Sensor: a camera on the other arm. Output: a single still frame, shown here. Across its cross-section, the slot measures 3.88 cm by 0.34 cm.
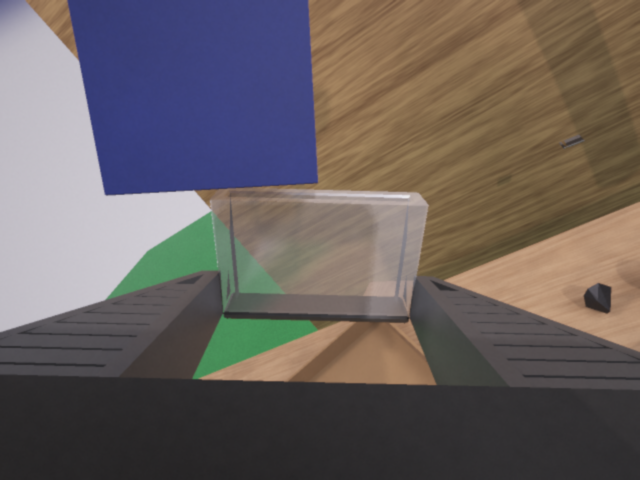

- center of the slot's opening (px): (319, 196)
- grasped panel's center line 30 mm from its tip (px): (193, 7)
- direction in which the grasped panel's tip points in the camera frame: [0.05, 0.97, 0.22]
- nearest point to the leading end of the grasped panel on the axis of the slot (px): (319, 179)
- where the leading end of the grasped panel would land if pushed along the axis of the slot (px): (217, 207)

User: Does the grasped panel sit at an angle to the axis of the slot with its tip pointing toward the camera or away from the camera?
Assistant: toward

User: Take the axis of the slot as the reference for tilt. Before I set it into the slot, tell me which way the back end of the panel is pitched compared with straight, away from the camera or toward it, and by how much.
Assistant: Away from the camera by 13°

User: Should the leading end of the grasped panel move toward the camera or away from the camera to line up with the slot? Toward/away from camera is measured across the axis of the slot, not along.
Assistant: away

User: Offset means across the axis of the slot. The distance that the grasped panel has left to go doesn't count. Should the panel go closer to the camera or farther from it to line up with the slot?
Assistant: Farther

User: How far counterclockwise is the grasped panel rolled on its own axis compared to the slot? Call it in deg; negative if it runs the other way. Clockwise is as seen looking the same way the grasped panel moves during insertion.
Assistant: +4

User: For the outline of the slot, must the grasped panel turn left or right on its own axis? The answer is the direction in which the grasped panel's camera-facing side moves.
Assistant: left
